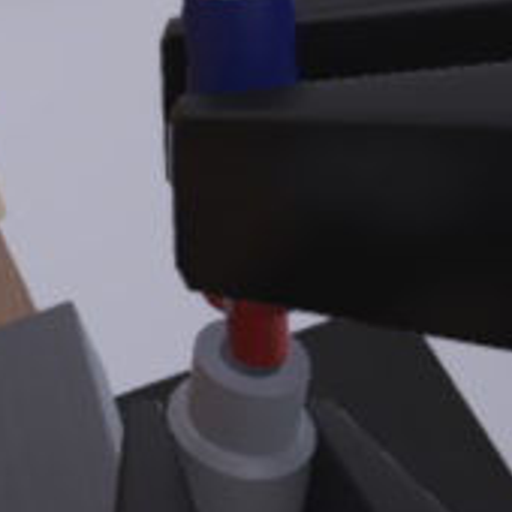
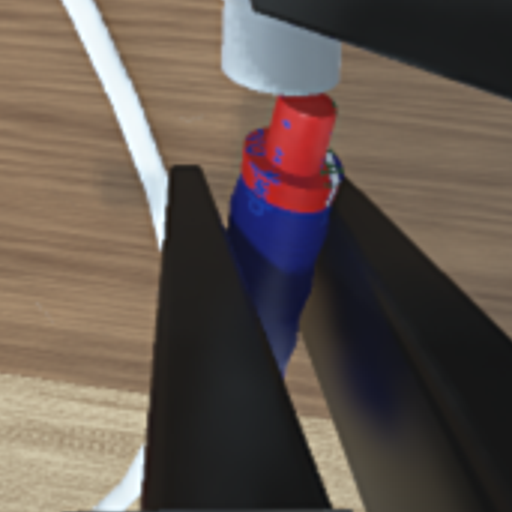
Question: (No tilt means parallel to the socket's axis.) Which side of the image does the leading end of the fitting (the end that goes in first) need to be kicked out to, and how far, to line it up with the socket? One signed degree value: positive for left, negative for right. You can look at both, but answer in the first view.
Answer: 11°
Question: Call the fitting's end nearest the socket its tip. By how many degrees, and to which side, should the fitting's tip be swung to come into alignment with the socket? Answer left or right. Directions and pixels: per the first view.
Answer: 11 degrees, left
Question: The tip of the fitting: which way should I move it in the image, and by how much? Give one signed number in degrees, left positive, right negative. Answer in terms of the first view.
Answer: 11°
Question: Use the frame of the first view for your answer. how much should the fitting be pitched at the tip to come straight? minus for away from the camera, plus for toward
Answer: -5°
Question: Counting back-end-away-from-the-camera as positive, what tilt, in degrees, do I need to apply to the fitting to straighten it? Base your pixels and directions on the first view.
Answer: -5 degrees
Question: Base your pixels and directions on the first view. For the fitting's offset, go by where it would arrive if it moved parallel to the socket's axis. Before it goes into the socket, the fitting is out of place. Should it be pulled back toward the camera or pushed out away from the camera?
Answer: Pushed out
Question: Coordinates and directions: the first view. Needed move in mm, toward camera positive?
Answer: -2 mm
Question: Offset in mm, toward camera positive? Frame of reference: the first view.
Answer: 2 mm
